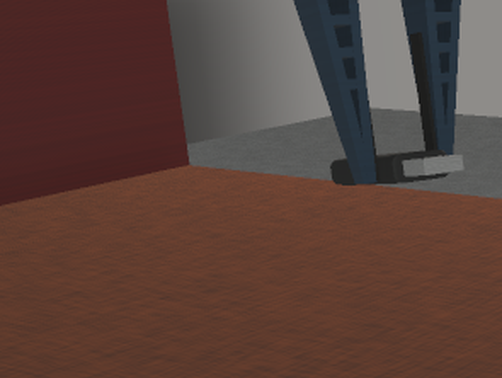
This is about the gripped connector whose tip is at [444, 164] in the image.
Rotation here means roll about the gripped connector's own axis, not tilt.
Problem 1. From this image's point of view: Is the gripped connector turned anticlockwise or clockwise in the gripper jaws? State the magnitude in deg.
0°
